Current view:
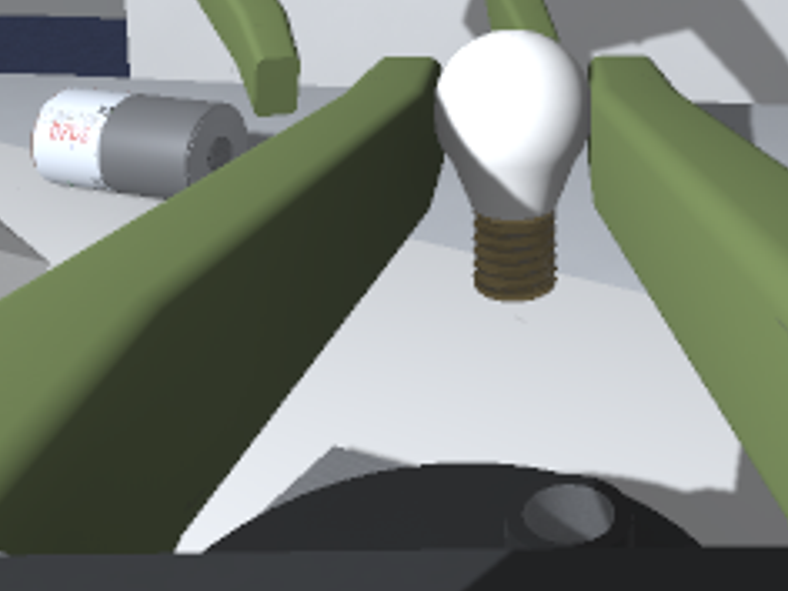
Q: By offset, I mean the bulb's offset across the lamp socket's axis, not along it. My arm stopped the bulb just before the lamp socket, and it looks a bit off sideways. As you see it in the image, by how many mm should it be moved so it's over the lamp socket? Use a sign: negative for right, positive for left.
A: -8 mm
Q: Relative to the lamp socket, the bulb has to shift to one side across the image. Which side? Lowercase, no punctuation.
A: right
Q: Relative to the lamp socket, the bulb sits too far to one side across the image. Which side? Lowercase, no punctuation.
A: left
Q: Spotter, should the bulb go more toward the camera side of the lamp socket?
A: Yes
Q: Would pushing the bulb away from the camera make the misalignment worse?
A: Yes
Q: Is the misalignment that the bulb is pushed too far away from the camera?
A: Yes
